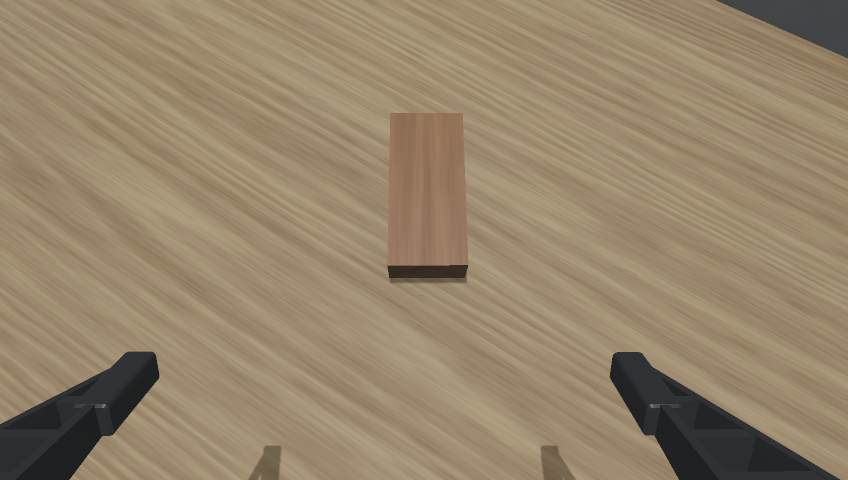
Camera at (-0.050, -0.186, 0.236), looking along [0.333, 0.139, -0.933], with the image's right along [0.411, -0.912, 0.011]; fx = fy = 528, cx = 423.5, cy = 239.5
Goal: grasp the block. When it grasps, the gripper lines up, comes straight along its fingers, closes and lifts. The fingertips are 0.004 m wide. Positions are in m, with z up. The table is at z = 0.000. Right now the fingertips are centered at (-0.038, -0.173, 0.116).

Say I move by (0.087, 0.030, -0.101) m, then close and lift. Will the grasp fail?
No.

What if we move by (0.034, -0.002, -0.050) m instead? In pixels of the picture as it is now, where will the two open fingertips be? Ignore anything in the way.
(291, 293) and (595, 294)

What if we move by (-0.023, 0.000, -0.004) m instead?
(105, 464) and (574, 464)

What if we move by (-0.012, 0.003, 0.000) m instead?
(112, 410) and (579, 410)

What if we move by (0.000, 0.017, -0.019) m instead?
(135, 346) and (522, 347)

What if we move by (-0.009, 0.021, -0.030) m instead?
(126, 376) and (493, 377)

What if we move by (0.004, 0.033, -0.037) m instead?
(131, 324) and (467, 325)

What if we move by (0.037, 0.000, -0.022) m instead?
(269, 256) and (621, 257)
